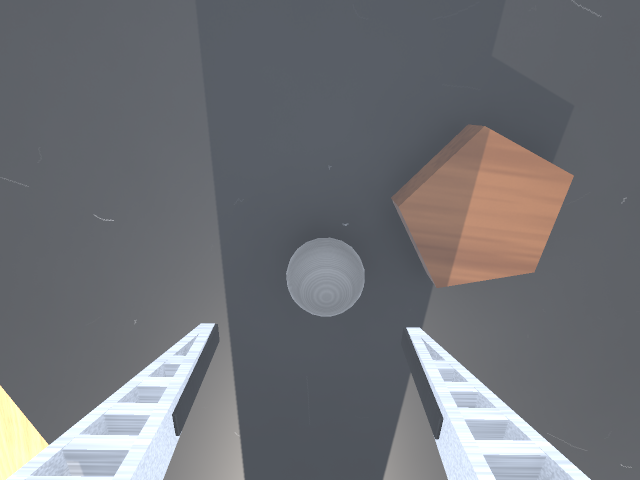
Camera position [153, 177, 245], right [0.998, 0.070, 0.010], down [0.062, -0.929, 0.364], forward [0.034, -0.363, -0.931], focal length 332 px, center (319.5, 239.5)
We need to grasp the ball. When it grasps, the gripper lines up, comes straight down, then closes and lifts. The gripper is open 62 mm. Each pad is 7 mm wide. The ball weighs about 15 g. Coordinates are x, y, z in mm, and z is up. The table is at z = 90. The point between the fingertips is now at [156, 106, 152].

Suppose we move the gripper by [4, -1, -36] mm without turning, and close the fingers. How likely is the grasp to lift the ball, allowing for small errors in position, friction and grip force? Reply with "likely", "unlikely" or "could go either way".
could go either way
